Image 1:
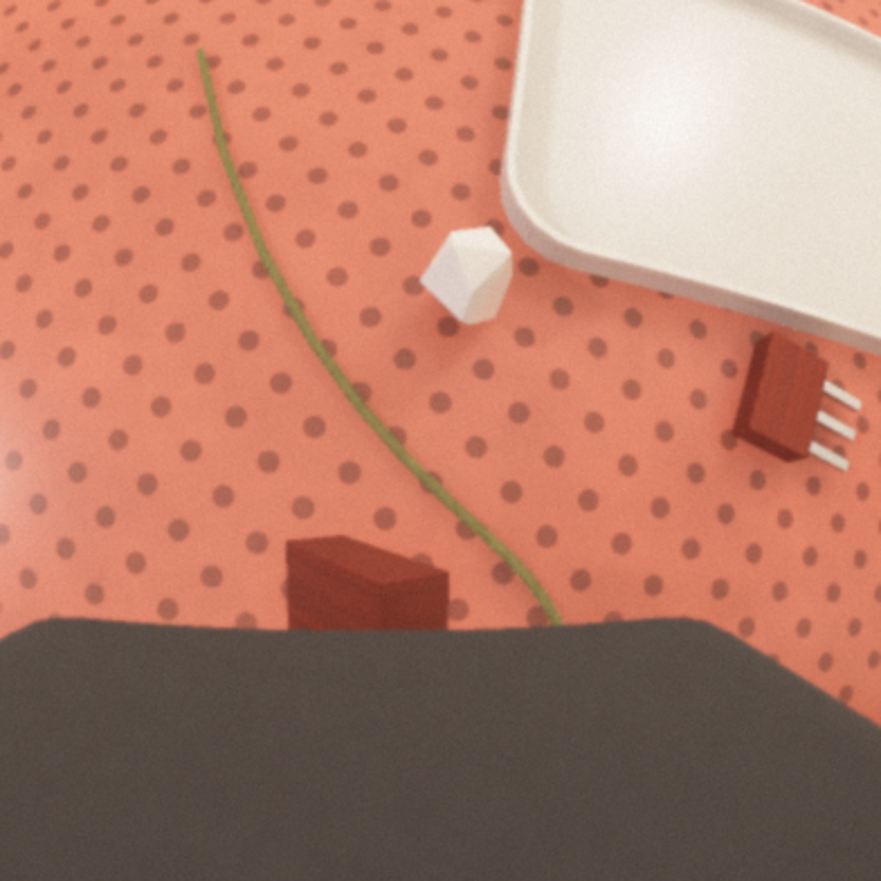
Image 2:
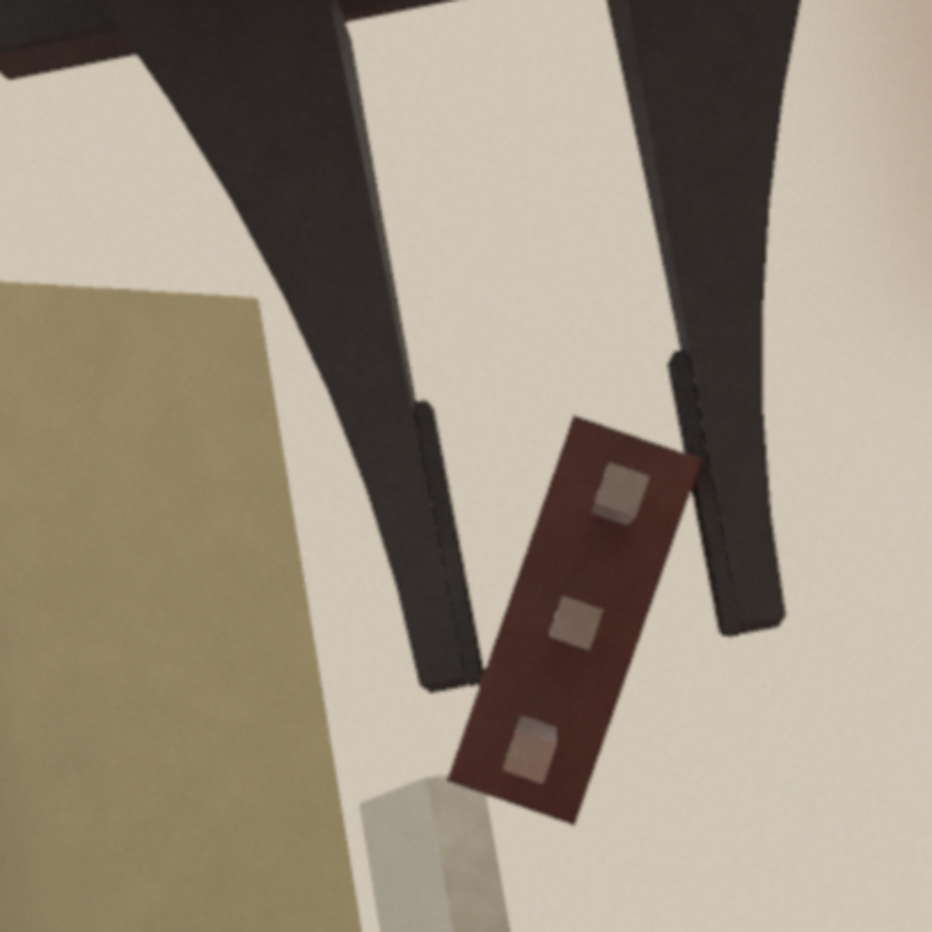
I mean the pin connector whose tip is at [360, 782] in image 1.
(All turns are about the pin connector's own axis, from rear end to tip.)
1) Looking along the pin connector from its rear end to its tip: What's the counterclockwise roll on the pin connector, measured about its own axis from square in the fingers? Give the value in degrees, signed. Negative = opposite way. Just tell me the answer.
30
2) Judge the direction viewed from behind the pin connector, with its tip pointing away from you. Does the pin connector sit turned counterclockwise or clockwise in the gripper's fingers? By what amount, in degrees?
Counterclockwise, 30°
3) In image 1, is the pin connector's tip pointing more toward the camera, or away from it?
Away
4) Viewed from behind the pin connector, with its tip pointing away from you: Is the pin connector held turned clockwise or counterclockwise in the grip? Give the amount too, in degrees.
Counterclockwise, 30°
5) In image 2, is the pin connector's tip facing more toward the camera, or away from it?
Toward
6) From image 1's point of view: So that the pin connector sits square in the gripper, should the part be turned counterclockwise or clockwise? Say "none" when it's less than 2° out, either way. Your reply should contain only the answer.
Clockwise
